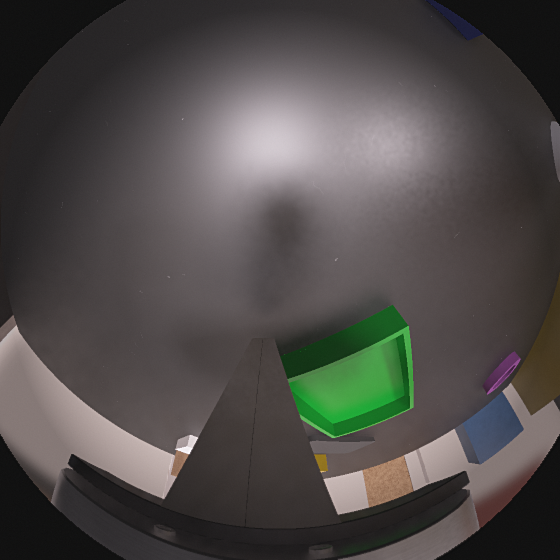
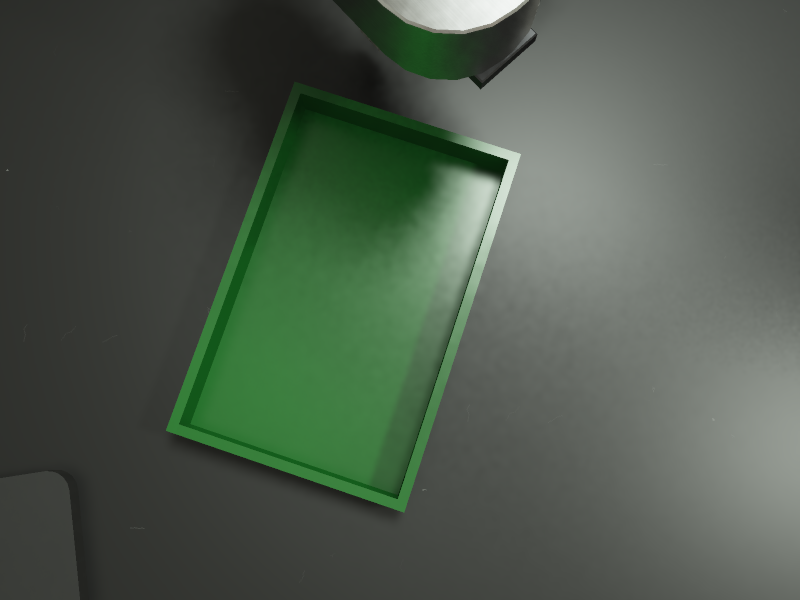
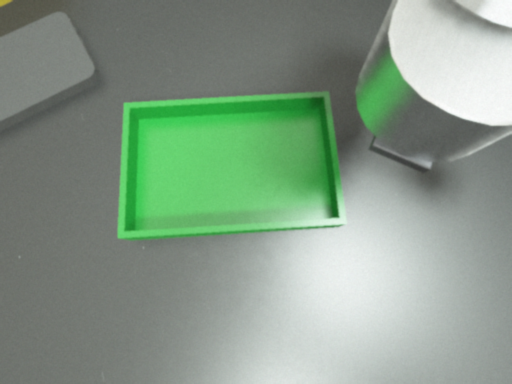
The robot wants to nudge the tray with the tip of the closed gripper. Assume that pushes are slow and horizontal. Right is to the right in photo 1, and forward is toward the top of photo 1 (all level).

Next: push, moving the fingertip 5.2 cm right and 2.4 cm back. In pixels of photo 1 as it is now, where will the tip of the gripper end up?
(348, 364)

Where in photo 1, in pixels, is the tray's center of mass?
(355, 392)

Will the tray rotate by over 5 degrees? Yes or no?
Yes
